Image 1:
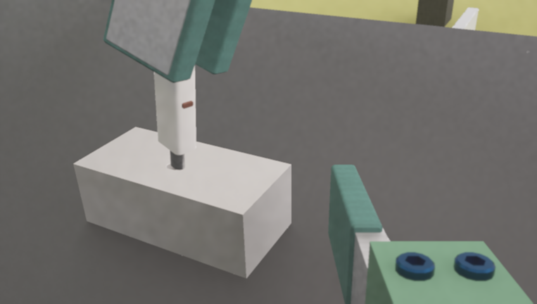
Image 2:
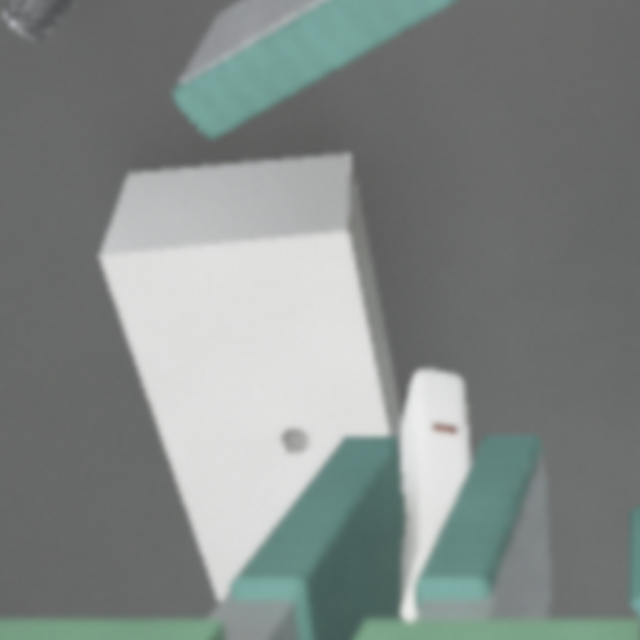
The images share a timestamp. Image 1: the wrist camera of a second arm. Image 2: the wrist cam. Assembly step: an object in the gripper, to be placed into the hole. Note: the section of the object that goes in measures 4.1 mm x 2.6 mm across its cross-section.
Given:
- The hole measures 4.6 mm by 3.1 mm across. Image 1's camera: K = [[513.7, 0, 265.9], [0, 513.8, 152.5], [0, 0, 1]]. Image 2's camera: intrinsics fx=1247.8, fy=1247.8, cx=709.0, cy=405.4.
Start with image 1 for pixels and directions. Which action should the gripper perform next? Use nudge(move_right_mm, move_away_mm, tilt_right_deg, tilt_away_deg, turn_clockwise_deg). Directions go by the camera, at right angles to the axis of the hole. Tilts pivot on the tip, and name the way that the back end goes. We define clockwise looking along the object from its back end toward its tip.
nudge(-1.0, 26.4, -4, 4, -20)
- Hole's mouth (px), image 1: (173, 166)
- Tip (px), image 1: (177, 165)
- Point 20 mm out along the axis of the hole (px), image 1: (165, 102)
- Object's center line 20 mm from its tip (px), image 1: (174, 86)
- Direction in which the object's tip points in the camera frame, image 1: [-0.06, 0.85, 0.52]
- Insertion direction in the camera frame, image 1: [0.02, 0.88, 0.48]
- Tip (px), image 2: (431, 380)
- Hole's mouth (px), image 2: (295, 442)
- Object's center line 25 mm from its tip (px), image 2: (437, 508)
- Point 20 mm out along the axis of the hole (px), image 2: (286, 547)
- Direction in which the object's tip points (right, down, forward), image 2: [-0.21, -0.52, 0.83]
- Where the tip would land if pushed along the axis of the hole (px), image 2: (427, 311)
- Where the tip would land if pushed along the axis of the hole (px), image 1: (184, 218)
